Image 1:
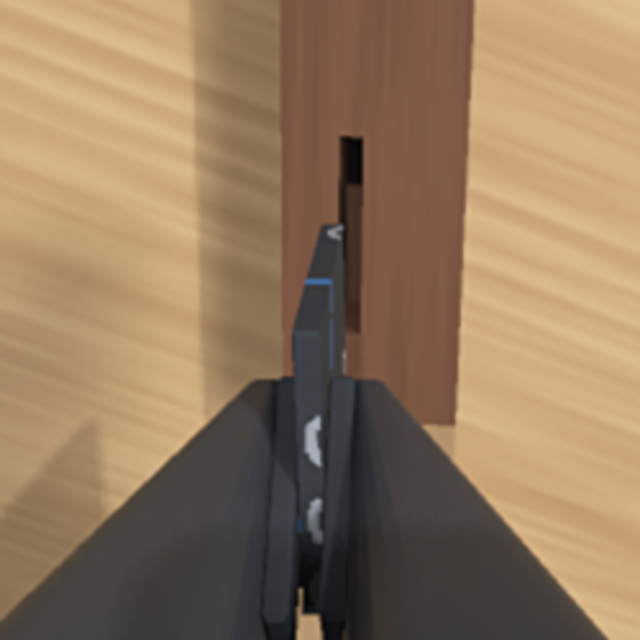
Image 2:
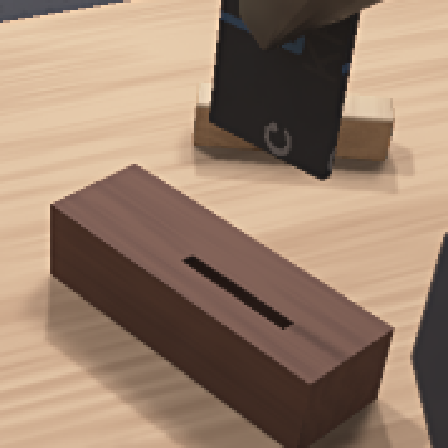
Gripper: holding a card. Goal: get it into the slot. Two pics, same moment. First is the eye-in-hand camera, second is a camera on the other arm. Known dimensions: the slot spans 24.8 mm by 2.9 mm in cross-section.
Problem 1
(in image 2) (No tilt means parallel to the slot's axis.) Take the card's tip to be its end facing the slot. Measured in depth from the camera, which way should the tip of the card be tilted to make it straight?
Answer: Away from the camera
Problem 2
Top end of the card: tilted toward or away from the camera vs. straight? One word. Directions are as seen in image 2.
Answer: away
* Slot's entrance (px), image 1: (350, 238)
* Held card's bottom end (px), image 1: (334, 340)
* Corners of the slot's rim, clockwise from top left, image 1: (338, 135), (364, 136), (360, 334), (337, 333)
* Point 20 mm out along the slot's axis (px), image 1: (335, 291)
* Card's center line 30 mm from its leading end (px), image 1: (311, 469)
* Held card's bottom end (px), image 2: (267, 149)
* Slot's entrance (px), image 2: (236, 291)
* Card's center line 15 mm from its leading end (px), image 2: (280, 64)
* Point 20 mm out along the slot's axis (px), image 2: (249, 197)
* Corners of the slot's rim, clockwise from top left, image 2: (181, 260), (192, 254), (294, 322), (283, 330)
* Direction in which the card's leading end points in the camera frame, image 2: [-0.03, 0.76, 0.65]
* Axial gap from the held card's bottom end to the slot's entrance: 30.0 mm
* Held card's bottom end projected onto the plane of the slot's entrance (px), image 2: (247, 293)
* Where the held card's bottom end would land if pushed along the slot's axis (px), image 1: (357, 252)
